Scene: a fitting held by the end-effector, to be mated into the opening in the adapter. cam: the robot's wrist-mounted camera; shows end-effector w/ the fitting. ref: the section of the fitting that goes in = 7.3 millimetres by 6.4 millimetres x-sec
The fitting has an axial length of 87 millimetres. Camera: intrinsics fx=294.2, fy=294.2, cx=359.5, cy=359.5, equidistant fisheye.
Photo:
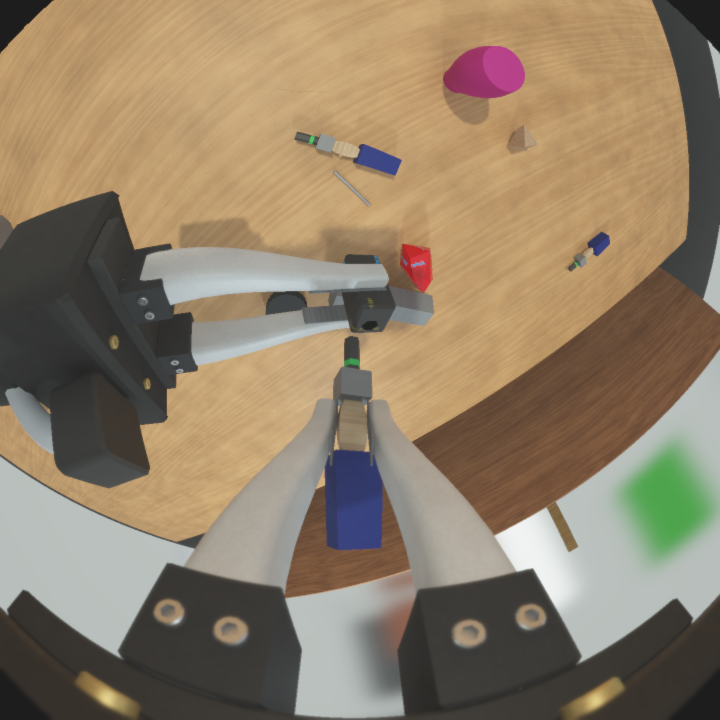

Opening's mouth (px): (369, 325)
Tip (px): (352, 340)
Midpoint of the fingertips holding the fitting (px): (352, 408)
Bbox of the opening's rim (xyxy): [361, 320, 377, 330]
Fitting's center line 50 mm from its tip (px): (352, 449)
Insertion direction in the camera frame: [-0.21, -0.87, 0.45]
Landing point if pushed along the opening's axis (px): (350, 333)
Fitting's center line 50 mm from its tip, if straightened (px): (377, 448)

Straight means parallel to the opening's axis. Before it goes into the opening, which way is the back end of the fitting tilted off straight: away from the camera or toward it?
The back end is tilted 5° toward the camera.

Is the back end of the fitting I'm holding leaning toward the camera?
Yes.

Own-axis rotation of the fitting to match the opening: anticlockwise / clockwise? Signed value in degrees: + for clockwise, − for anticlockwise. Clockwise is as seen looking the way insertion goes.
-6

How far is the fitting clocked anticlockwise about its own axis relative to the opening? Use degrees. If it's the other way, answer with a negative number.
-6

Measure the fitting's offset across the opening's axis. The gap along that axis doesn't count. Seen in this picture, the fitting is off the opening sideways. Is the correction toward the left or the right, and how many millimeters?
Toward the right, 9 mm

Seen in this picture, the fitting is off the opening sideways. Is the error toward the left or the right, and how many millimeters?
Toward the left, 9 mm

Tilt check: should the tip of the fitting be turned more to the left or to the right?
left

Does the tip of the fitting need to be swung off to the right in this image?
No.

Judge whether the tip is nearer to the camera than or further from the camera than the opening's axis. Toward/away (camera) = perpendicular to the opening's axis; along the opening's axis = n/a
Further

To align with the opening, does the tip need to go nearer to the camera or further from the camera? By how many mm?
Nearer, 3 mm
